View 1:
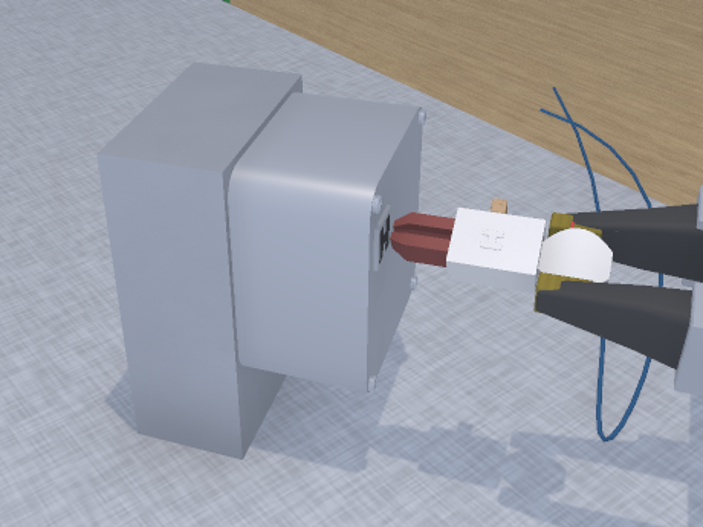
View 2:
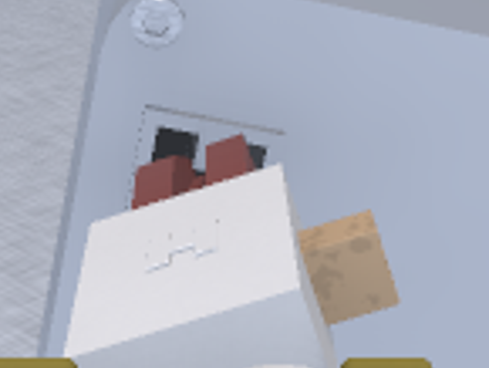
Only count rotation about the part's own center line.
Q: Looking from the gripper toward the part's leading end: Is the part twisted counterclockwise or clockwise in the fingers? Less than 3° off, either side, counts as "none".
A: counterclockwise
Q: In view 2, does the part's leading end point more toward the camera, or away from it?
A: away
